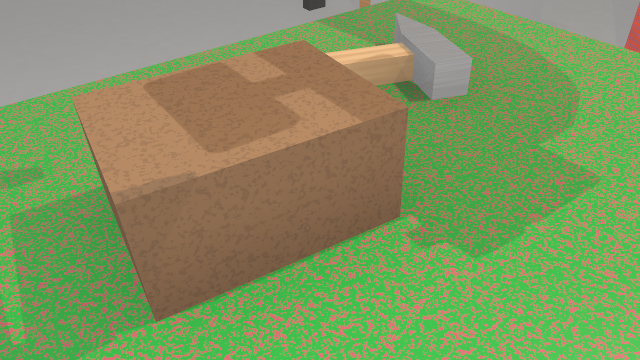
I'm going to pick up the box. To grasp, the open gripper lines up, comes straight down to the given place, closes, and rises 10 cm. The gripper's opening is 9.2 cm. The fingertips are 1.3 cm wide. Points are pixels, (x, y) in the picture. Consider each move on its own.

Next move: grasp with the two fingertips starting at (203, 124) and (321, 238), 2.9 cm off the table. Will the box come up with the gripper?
No

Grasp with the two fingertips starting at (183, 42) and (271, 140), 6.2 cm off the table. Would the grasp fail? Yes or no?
Yes

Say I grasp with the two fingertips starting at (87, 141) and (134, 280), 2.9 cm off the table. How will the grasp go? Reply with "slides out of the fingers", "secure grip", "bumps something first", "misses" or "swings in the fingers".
secure grip
